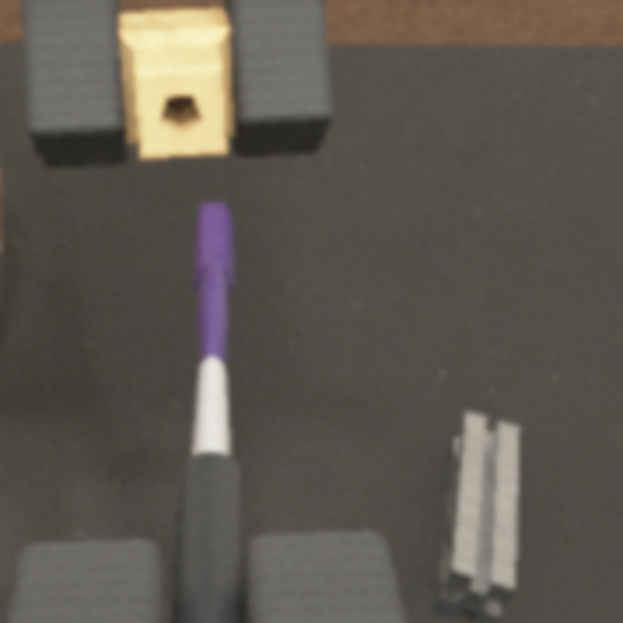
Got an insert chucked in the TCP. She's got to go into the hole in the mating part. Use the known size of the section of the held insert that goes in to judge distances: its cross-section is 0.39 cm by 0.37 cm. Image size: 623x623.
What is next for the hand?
Tilt the insert's rear end 5° right and 14° toward the camera, pivoting on its tip. Shift the insert 2.0 mm left and 10.0 mm toward the camera. Then slide it straight in.
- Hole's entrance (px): (180, 114)
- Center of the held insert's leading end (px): (214, 212)
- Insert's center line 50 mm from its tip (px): (209, 584)
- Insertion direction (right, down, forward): [-0.05, -0.47, 0.88]

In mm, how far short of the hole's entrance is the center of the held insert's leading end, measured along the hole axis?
Hard to tell when looking along the axis: about 0 to 6 mm. A side view would settle it.
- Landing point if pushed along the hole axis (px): (213, 204)
